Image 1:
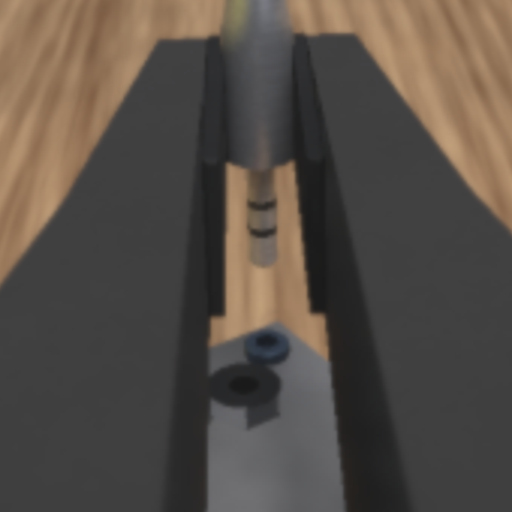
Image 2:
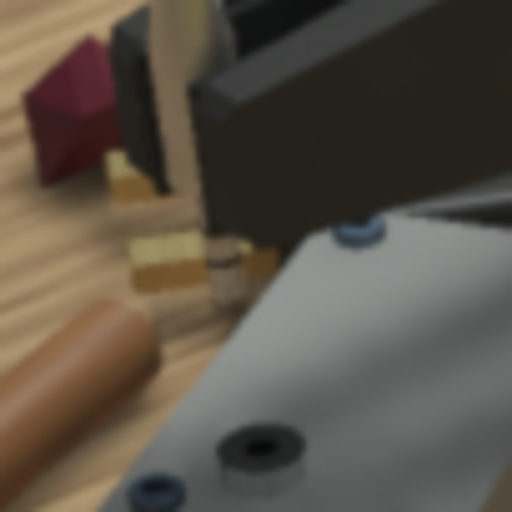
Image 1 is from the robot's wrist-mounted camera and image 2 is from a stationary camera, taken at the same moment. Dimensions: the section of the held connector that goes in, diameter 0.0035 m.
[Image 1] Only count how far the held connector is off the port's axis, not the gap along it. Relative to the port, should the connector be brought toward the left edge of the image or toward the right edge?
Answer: It should be brought toward the left edge.
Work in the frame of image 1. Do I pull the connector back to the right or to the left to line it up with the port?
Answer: left
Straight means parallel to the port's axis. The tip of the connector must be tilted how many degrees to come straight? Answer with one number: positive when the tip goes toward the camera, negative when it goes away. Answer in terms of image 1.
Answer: -3°
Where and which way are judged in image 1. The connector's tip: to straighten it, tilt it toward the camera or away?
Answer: Away, by 3°.
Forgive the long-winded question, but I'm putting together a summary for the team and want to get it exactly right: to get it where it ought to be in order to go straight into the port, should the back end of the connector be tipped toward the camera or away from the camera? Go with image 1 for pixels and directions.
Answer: Toward
